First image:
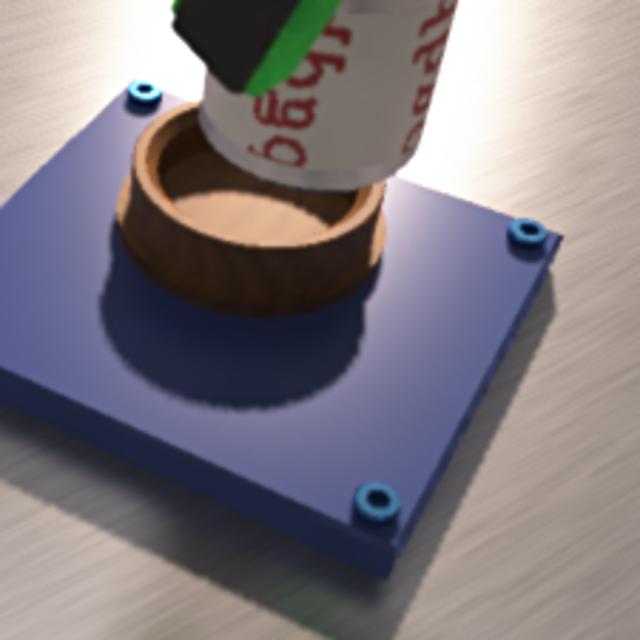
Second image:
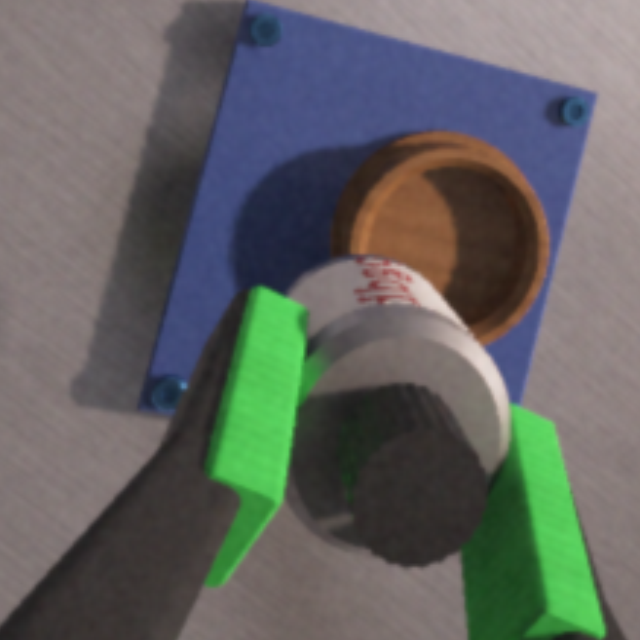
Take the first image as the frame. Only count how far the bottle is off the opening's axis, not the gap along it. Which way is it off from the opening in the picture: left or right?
Right
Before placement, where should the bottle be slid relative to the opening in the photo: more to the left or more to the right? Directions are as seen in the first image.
It should be slid more to the left.
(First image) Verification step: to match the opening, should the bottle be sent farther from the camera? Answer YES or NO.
YES
